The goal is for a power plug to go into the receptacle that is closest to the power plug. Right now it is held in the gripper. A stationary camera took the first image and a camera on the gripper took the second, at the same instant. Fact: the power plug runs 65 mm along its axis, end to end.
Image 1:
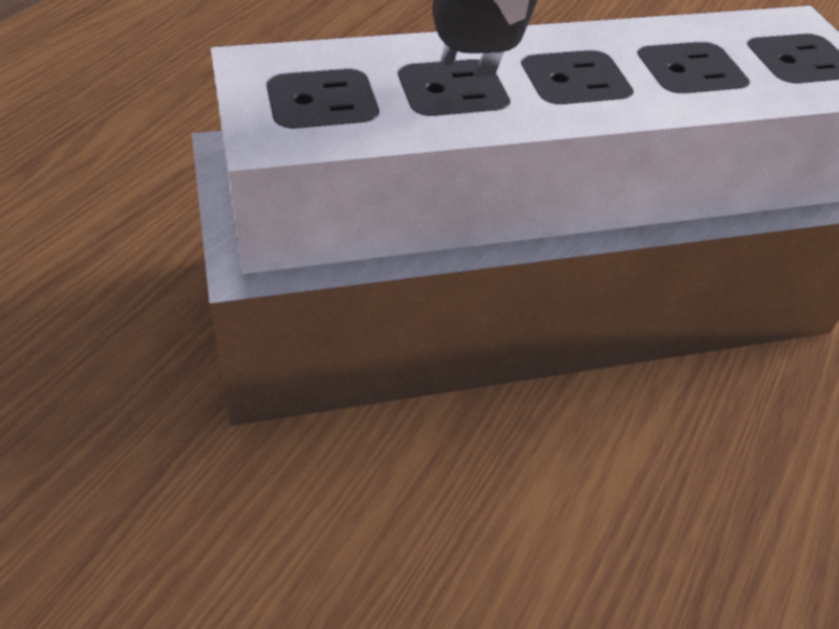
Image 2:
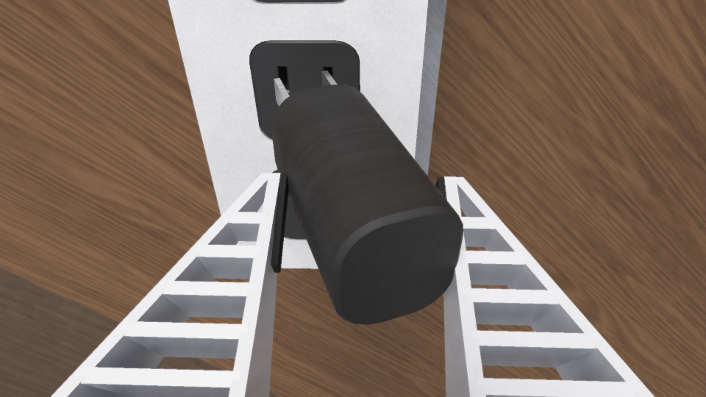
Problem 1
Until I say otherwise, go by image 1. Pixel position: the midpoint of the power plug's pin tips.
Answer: (465, 59)
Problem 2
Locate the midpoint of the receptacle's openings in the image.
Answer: (453, 86)
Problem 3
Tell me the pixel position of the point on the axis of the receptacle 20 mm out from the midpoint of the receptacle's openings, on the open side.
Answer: (458, 29)
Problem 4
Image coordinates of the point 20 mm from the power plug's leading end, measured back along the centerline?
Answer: (479, 15)
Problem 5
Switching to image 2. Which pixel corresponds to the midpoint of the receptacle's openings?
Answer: (307, 95)
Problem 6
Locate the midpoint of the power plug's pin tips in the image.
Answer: (302, 102)
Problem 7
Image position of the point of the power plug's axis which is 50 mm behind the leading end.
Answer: (370, 219)
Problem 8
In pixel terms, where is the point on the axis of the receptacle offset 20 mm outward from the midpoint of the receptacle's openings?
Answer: (299, 134)
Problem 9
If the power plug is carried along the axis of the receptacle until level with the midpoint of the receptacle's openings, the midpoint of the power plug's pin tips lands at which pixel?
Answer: (305, 85)
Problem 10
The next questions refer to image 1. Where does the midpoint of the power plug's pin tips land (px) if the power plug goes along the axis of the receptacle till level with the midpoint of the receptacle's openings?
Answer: (462, 85)
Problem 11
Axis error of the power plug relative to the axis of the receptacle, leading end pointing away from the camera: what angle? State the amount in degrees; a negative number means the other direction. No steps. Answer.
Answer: 20
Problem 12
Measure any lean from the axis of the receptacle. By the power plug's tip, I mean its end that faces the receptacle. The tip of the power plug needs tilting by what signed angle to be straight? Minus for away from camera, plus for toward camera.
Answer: +20°
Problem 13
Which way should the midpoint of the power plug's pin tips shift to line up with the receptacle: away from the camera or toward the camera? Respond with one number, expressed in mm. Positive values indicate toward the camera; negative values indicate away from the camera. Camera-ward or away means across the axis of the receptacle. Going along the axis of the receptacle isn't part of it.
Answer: 1.1
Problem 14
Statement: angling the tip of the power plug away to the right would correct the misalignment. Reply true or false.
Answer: true
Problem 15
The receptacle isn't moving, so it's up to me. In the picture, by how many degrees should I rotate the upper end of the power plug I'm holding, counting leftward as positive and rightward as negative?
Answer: 7°
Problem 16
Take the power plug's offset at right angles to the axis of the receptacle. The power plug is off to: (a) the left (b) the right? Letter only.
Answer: b
